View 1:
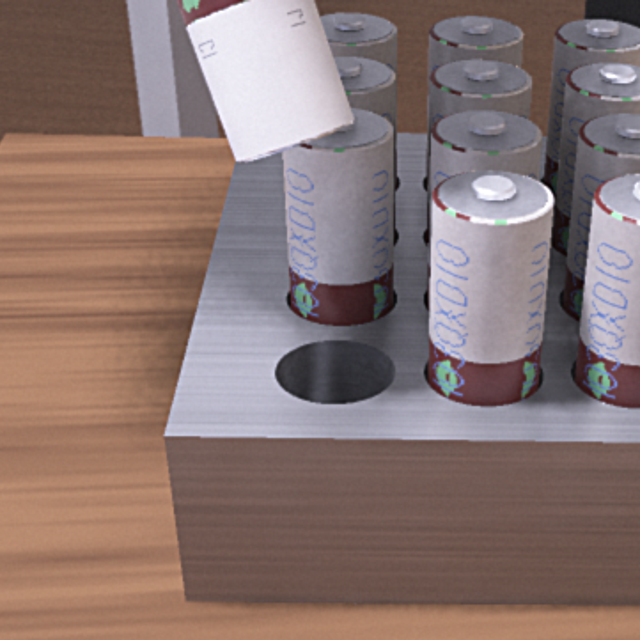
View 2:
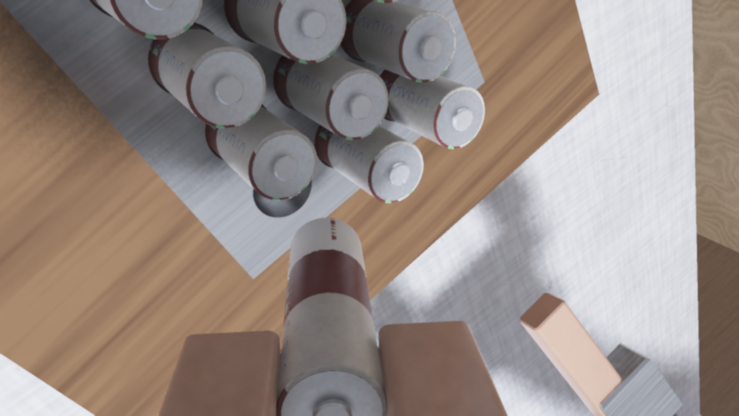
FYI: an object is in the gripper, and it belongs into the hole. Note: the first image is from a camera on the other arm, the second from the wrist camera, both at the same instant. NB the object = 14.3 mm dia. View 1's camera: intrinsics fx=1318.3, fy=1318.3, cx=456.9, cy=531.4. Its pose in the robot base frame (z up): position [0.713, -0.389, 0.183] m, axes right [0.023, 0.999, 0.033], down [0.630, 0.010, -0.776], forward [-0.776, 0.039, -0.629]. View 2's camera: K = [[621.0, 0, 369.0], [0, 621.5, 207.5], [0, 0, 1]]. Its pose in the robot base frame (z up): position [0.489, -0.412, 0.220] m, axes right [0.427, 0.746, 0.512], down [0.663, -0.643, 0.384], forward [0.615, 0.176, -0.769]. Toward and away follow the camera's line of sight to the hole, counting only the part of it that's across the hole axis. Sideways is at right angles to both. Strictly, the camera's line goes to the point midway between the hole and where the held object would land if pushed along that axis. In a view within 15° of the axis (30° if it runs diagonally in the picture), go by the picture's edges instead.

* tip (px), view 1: (296, 143)
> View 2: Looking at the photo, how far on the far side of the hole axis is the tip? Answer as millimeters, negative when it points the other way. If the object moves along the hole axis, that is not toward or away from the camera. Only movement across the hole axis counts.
-1.6
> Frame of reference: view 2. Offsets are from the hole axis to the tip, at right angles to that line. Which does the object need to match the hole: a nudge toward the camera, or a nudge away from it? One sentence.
It needs a nudge away from the camera.
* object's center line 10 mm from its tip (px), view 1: (265, 55)
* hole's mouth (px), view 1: (335, 371)
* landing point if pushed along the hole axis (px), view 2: (268, 195)
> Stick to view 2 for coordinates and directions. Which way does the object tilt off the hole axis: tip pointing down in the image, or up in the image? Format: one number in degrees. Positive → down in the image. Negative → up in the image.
-16
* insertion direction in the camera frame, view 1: [-0.03, 0.78, 0.63]
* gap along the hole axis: 29.8 mm
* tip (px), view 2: (325, 249)
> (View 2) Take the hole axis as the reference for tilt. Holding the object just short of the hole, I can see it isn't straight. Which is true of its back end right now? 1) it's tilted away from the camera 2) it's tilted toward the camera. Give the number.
2
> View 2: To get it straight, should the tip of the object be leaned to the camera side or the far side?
Lean it 21° to the camera side.
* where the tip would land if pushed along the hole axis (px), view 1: (306, 366)
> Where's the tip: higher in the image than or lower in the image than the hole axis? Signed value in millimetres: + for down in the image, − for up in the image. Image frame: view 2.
3.5
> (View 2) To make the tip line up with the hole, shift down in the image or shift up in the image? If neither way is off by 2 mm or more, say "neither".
up
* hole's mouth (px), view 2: (283, 188)
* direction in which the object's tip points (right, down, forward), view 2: [-0.08, -0.35, 0.93]
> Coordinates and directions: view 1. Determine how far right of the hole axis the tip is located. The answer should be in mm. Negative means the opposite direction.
-3.6
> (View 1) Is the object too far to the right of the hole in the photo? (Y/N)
N
